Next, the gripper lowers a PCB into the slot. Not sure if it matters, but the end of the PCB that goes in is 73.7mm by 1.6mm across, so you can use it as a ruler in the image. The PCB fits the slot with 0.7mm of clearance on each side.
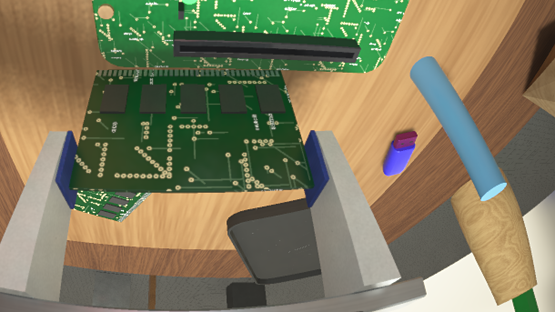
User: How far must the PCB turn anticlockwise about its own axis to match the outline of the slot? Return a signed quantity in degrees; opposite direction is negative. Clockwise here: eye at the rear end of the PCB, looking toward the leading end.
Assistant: -1
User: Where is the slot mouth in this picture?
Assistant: (273, 51)
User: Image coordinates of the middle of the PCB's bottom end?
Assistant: (189, 70)
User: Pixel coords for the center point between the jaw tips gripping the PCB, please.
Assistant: (192, 148)
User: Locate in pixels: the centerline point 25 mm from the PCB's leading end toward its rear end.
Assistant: (191, 117)
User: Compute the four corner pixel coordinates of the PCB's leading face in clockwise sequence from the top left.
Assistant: (100, 69), (277, 69), (276, 72), (101, 72)
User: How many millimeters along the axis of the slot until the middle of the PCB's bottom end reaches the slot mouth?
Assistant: 6 mm
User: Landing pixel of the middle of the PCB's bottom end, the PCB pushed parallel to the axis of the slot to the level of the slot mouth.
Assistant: (189, 61)
